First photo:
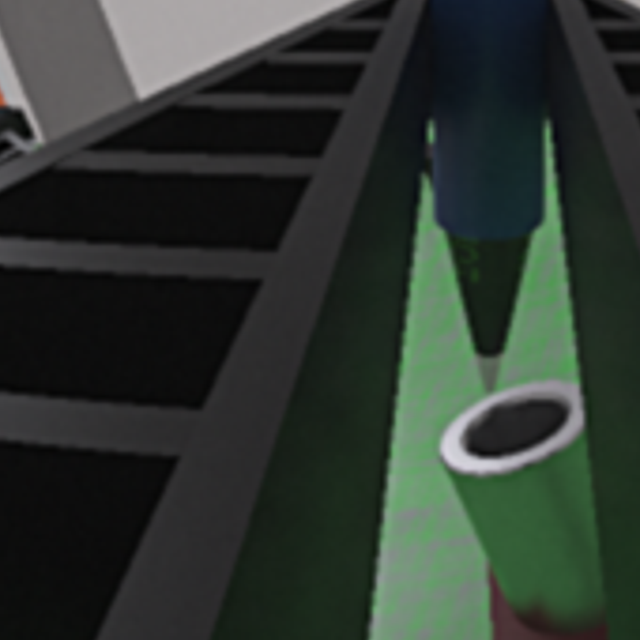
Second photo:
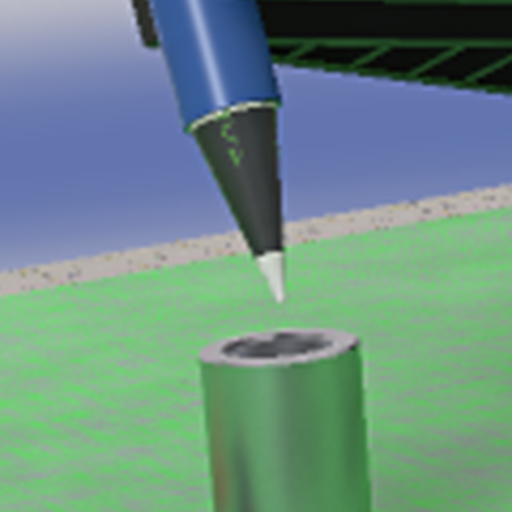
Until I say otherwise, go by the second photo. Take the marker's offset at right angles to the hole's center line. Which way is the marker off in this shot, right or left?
It's off to the right.
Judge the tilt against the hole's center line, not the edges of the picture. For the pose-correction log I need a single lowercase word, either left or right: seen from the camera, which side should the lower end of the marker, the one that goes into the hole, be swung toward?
left
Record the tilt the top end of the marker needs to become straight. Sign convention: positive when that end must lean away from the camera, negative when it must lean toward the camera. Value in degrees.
-17°
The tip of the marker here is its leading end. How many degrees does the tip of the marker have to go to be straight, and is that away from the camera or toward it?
17°, away from the camera
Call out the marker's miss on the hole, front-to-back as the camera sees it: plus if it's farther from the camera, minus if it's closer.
-1 mm
